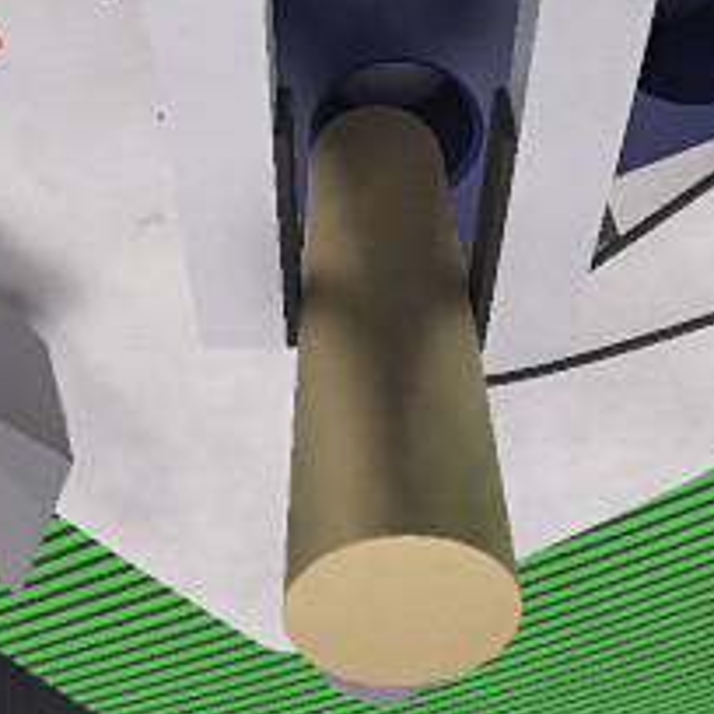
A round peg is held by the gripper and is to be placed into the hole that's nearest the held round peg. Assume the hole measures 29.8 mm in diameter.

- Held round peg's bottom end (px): (376, 167)
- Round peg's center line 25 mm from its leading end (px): (380, 235)
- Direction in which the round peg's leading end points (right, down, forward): [0.00, -0.59, 0.81]
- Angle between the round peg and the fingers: 74 degrees
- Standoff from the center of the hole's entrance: 9.0 mm
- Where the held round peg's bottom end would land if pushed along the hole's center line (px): (374, 142)
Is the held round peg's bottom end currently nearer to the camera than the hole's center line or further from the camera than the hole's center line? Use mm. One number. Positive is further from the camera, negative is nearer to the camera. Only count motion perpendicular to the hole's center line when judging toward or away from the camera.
+1.0
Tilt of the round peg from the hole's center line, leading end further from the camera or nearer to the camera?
Further
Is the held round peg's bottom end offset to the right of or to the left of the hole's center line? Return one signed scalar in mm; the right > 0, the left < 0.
-4.4
